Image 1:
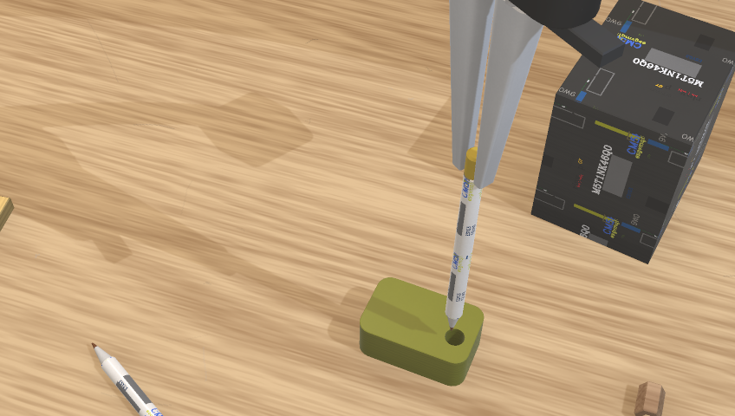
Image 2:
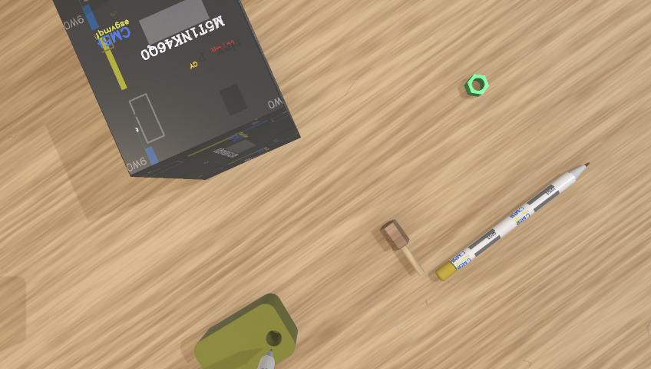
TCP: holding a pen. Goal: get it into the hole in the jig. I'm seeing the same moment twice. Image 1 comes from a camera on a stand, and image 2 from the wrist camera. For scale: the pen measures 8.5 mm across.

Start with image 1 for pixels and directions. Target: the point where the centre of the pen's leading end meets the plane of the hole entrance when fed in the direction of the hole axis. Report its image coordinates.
(449, 339)
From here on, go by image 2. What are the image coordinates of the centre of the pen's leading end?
(271, 349)
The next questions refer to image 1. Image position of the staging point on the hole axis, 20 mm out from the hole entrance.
(457, 315)
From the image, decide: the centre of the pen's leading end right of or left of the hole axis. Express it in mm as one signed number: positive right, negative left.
-2.2
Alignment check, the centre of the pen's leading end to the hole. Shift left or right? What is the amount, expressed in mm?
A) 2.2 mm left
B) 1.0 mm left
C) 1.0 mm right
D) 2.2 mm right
D
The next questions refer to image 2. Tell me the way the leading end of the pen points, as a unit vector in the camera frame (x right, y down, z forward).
[-0.01, 0.00, 1.00]
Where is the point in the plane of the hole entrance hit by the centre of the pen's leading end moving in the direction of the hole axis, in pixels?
(273, 343)
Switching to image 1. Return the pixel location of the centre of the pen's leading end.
(451, 330)
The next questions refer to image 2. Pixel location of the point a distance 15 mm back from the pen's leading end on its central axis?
(267, 361)
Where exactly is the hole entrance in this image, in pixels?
(273, 338)
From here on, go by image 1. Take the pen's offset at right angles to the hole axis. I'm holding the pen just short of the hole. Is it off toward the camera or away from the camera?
It's off toward the camera.
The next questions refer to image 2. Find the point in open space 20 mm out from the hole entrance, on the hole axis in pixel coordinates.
(268, 353)
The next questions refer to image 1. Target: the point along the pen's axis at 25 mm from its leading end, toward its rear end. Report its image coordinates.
(455, 301)
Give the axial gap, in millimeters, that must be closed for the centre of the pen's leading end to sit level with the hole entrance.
9.1 mm
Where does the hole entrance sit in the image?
(454, 337)
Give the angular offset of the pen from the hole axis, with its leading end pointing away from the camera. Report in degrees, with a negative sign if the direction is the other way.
0
